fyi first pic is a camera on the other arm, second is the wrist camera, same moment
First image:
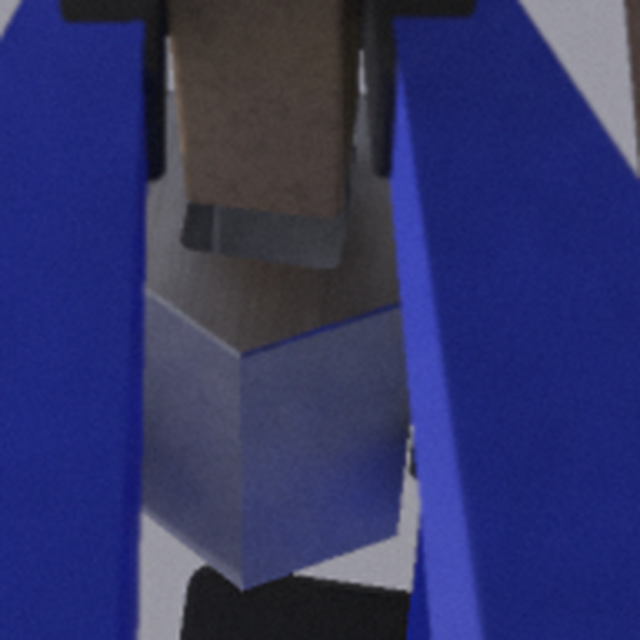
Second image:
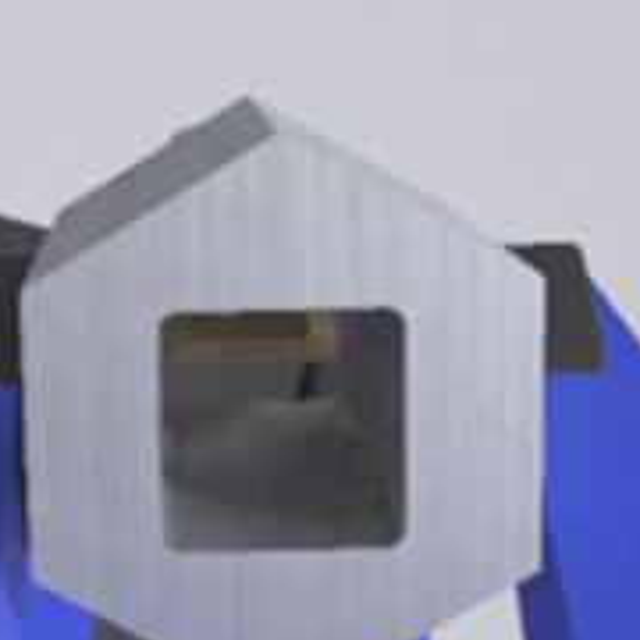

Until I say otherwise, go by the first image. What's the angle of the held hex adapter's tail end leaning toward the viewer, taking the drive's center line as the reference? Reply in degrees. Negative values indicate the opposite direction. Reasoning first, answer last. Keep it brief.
Leading end at (270, 194)
30 mm back along its center line: (268, 383)
If it were straight, that would be at (277, 371)
The difference has a component of 12.6 px toward the viewer
At about 9.53 px/mm, that's 12.6 / 9.53 = 1.3 mm
Its tail end leans asin(1.3 / 30) = 2° that way, so its leading end points away from the viewer
Final answer: 2

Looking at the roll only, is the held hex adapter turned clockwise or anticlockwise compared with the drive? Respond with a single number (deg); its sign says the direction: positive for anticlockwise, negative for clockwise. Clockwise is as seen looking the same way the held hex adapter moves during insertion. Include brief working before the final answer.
Across its leading end, its midline runs from (109, 173) to (435, 215)
Matched to the drive, that would run from (109, 173) to (435, 215)
So it's rolled about 0°
Final answer: 0

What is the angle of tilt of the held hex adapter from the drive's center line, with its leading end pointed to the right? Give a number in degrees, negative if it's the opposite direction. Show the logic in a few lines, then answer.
Leading end at (270, 194)
30 mm back along its center line: (268, 383)
If it were straight, that would be at (277, 371)
The difference has a component of 9.5 px to the left
At about 10.61 px/mm, that's 9.5 / 10.61 = 0.9 mm
Its tail end leans asin(0.9 / 30) = 2° that way, so its leading end points to the right
Final answer: 2

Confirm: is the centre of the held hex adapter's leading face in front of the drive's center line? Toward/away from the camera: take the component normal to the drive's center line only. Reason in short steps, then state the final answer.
Leading end at (270, 194), drive at (273, 159)
Gap along the axis ≈ 1.7 mm
Pushed straight on, it lands at (269, 182)
Its miss has a component of 22.4 px toward the viewer
Scale that way ≈ 10.14 px/mm
Offset = 22.4 / 10.14 = 2.2 mm
Final answer: yes
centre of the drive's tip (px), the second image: (248, 280)
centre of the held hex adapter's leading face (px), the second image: (249, 313)
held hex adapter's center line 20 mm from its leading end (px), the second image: (263, 362)
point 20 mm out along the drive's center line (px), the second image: (255, 308)
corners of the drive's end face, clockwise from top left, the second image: (175, 210), (320, 206), (321, 349), (178, 353)
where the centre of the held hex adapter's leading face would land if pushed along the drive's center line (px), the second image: (249, 310)

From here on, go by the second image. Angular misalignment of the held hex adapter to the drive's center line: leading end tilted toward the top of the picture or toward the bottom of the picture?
up

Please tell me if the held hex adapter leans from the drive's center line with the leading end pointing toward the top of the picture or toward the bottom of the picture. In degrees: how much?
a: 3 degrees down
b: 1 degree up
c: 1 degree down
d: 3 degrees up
d
